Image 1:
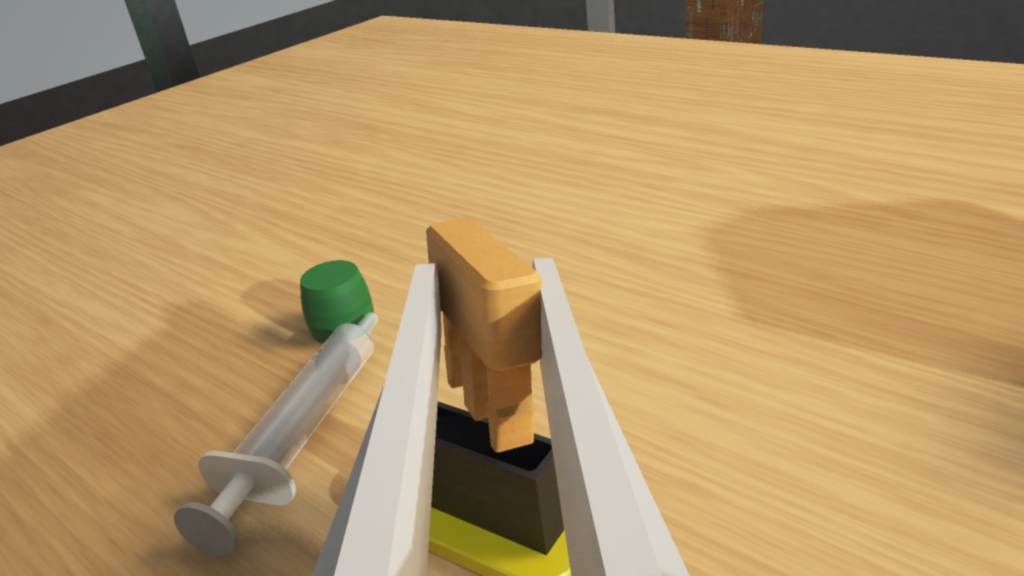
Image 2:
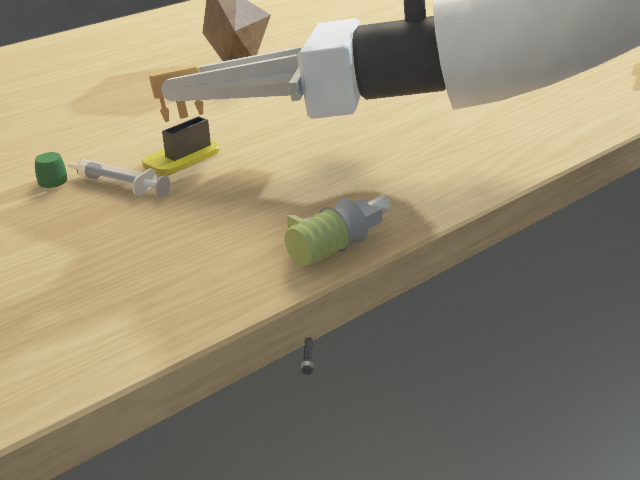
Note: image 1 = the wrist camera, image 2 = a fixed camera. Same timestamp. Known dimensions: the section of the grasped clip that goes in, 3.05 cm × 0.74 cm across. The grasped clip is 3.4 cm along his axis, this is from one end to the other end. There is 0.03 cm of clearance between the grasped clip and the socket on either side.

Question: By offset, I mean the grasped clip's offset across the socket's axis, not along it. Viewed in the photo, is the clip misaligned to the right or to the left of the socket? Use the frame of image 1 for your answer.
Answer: Right
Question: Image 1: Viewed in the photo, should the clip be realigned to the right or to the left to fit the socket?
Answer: Left
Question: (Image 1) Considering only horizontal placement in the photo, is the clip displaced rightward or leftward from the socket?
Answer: It's displaced rightward.
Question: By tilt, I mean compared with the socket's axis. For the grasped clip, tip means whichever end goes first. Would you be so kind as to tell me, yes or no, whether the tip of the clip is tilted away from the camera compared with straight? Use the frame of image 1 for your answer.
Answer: No
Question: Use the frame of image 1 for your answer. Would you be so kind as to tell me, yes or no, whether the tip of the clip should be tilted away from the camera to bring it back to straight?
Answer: Yes
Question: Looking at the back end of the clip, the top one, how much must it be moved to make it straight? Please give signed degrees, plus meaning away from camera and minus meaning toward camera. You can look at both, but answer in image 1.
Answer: -7°
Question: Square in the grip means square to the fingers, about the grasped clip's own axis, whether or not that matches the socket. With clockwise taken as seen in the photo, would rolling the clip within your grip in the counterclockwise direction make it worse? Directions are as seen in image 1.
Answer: Yes
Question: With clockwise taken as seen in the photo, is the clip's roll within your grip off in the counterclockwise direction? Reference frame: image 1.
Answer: Yes
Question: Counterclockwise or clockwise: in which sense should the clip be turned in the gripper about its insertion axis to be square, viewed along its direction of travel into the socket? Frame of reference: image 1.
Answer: Clockwise
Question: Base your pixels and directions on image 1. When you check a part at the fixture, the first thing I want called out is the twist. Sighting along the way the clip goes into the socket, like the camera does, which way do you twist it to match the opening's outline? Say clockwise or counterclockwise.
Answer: counterclockwise
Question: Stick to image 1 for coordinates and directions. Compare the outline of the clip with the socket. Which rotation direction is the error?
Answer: Clockwise
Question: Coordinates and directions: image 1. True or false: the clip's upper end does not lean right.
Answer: false
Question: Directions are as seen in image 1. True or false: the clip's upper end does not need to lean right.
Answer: true
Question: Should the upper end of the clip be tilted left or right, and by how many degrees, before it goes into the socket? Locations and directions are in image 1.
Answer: Left, 6 degrees
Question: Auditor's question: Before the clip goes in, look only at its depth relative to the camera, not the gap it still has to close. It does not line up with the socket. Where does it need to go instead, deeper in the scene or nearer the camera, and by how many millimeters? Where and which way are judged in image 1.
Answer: Nearer the camera, 0.9 mm
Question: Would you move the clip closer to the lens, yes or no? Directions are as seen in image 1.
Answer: Yes
